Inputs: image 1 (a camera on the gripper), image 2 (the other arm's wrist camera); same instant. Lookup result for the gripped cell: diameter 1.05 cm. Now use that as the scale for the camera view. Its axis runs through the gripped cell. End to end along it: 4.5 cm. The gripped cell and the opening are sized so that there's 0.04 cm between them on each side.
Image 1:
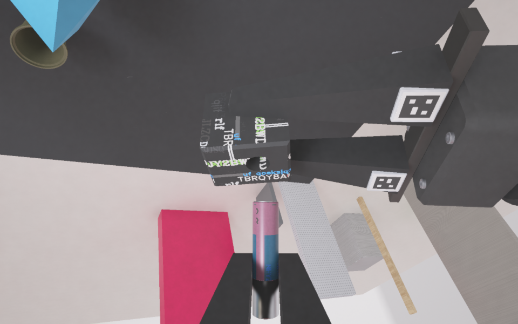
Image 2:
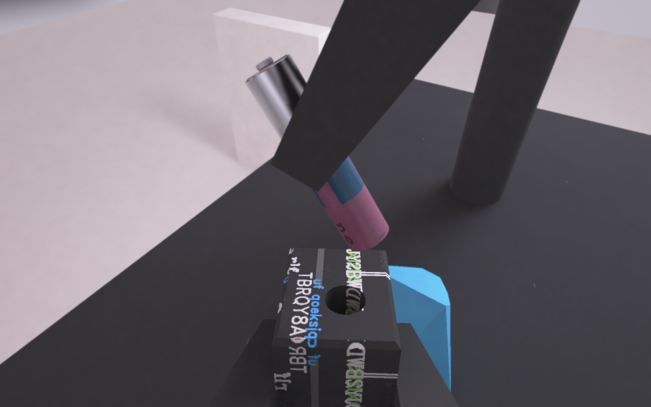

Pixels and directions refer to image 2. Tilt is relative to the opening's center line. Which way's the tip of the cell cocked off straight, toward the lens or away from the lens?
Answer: Toward

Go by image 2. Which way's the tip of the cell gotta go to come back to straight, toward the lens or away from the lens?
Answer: Away

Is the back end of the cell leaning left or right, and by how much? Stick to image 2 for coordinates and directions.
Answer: Left, 30°

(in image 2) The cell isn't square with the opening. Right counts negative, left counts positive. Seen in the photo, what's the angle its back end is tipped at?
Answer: 30°

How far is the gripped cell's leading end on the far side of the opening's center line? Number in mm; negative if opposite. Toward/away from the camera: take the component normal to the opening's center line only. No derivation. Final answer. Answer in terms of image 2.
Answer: -2.9

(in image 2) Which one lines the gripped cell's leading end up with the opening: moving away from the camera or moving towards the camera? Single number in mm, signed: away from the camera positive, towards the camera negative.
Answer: 2.9
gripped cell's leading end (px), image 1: (265, 201)
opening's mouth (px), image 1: (257, 164)
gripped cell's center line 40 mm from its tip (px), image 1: (265, 304)
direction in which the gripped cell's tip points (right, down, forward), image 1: [0.00, -0.99, 0.10]
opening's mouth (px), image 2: (345, 299)
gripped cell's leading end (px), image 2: (369, 237)
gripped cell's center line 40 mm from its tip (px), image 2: (277, 85)
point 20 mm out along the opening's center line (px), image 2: (347, 238)
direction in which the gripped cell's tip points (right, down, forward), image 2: [0.50, 0.79, 0.35]
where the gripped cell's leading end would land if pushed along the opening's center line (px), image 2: (364, 308)
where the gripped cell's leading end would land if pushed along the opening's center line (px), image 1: (263, 156)
